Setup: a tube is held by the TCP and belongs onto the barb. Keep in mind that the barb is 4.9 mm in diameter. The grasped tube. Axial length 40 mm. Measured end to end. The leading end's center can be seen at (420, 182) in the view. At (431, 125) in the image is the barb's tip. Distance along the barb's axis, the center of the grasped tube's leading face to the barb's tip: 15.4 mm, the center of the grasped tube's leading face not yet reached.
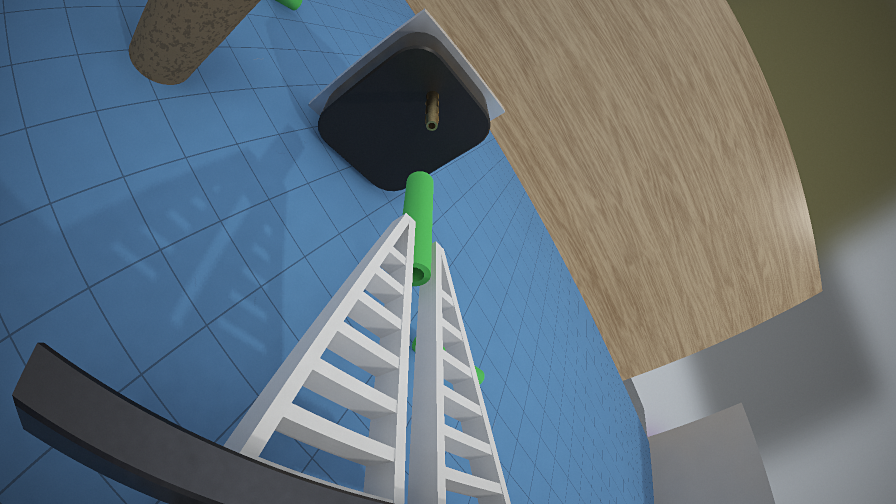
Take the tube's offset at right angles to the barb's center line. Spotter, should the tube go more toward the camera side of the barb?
Yes

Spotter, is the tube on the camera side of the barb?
No

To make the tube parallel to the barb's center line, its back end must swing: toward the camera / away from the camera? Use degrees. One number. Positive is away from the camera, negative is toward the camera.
5
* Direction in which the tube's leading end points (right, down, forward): [-0.01, -0.69, 0.72]
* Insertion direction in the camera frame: [-0.02, -0.75, 0.66]
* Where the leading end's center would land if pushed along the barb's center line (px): (421, 154)
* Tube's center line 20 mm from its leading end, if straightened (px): (418, 226)
